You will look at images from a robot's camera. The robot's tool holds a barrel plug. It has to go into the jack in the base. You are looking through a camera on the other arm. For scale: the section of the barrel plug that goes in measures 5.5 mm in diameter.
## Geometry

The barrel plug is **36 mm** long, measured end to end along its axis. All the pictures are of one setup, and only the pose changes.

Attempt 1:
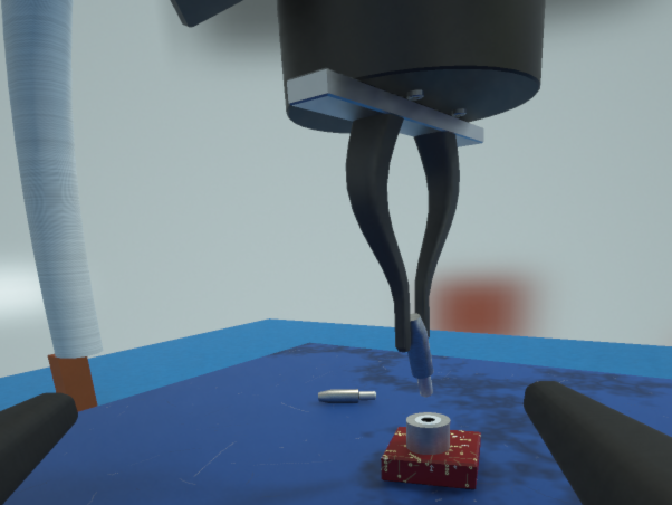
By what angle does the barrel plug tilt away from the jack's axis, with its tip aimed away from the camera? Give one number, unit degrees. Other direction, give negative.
19

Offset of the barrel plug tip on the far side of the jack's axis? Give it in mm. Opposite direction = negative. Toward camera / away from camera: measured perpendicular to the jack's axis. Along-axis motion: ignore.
-1

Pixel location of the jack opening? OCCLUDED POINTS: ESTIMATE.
[428, 419]

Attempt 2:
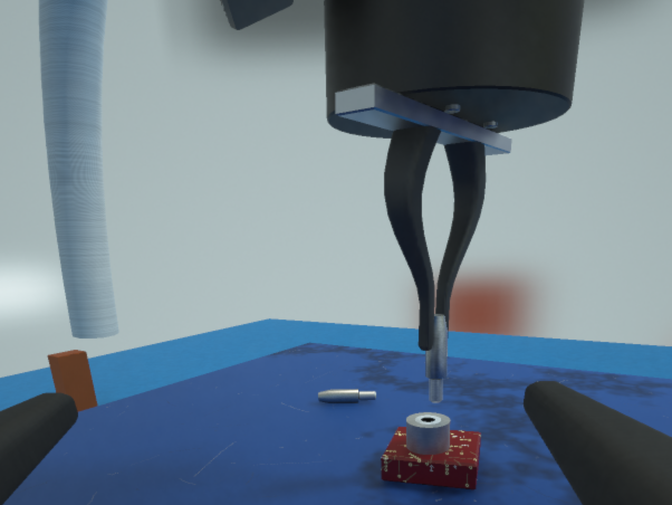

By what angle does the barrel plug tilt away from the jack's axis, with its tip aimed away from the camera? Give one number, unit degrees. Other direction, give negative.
0

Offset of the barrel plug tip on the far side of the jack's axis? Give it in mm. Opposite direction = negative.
1

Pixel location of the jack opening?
[428, 419]

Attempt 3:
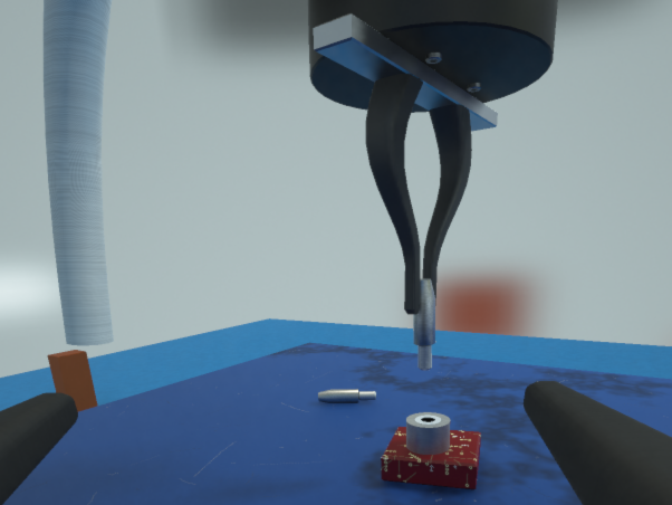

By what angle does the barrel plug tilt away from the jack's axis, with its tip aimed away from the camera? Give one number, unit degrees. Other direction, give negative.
3

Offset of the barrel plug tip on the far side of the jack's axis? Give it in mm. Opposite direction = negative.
1

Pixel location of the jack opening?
[428, 419]

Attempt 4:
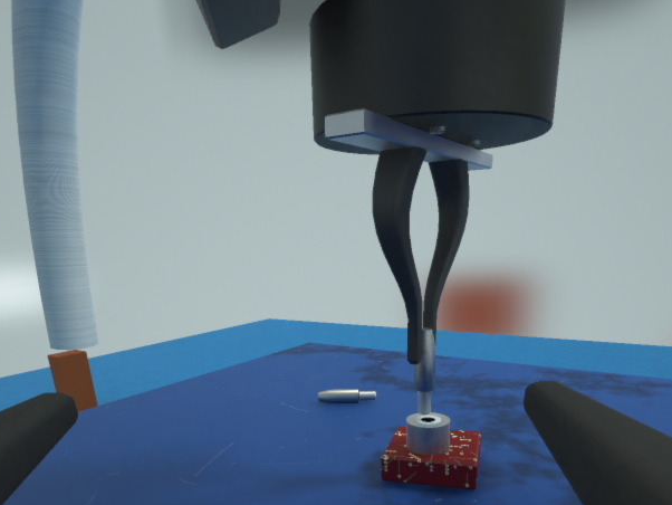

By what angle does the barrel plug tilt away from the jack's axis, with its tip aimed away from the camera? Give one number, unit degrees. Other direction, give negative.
0

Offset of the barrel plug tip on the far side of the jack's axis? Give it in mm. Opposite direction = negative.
1

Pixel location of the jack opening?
[428, 419]

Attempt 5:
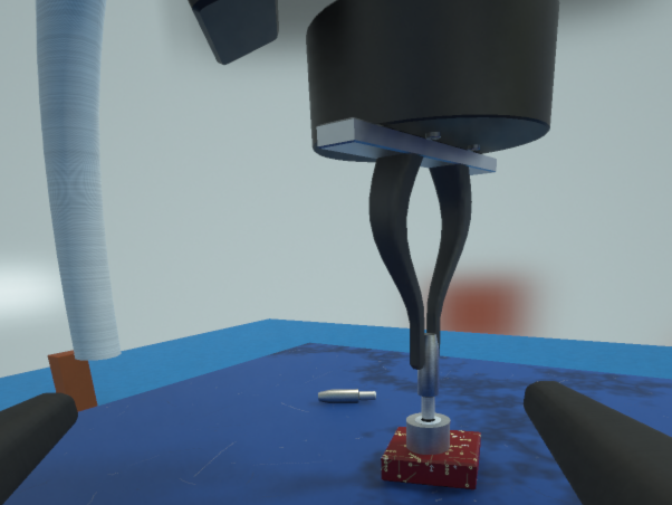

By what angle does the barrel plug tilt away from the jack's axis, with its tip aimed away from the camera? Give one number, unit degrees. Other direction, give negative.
0

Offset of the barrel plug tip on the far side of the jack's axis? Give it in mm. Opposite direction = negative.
0

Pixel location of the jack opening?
[428, 419]

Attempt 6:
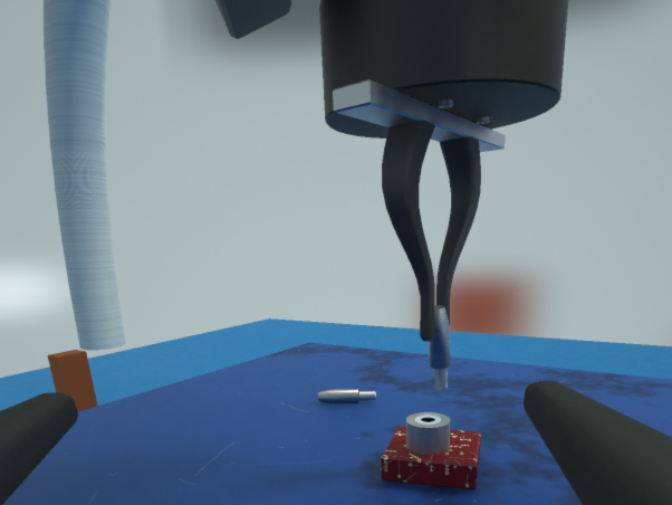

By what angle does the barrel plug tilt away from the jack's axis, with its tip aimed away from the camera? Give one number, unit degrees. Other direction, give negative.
7

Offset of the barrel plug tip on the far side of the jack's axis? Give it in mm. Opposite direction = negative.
10

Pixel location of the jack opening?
[428, 419]

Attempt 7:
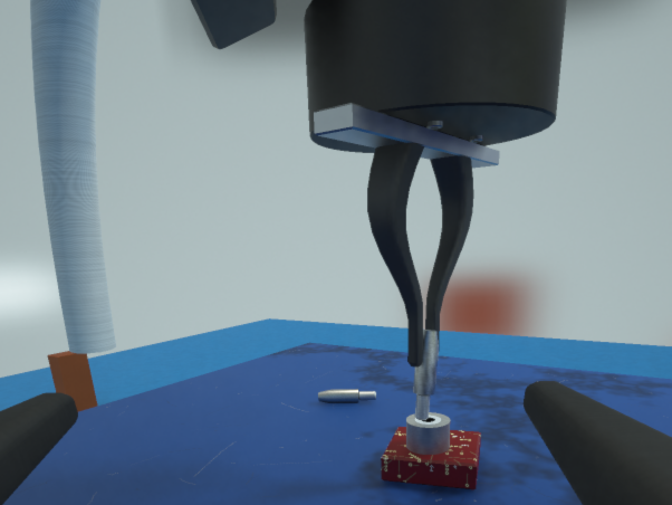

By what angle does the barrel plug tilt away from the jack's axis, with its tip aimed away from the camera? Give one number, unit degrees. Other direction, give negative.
-5

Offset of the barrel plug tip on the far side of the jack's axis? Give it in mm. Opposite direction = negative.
-7

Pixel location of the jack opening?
[428, 419]

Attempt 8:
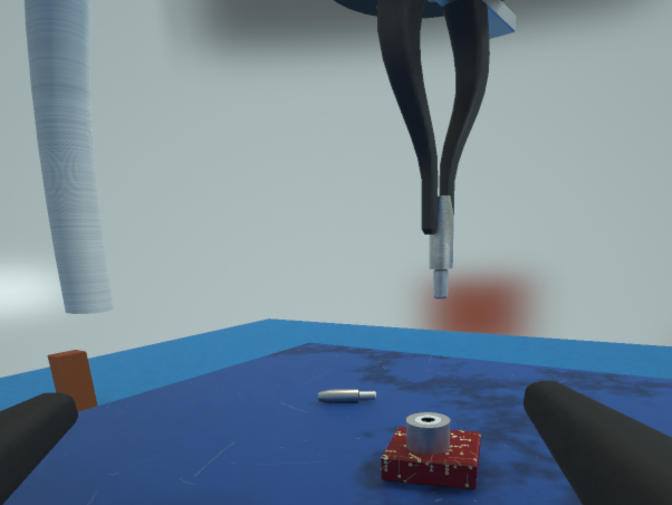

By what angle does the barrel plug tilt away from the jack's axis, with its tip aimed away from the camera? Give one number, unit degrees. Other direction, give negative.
0

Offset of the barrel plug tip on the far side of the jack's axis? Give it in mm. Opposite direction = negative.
-4

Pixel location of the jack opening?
[428, 419]
